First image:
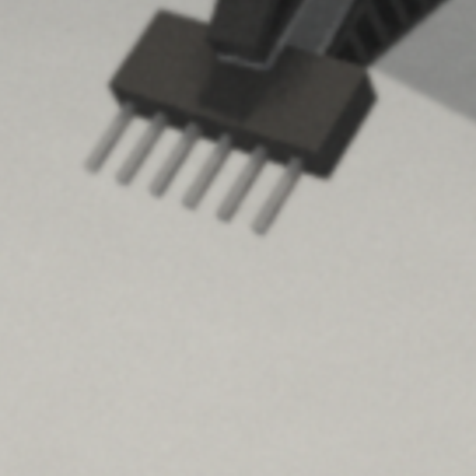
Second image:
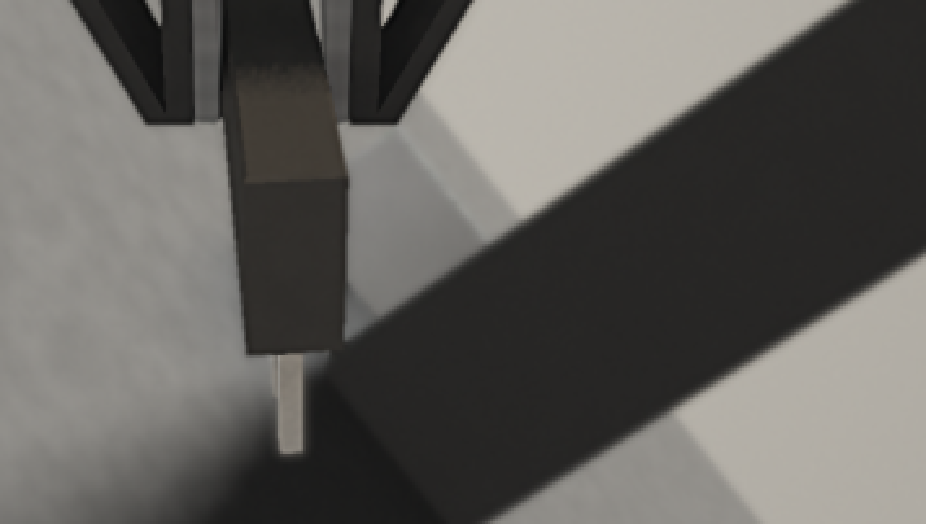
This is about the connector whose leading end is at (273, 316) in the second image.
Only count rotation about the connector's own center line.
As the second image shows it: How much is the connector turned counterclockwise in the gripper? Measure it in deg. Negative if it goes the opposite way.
+5
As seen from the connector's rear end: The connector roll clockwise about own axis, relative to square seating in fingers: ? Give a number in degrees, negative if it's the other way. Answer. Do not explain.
-5
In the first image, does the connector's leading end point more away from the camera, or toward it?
toward
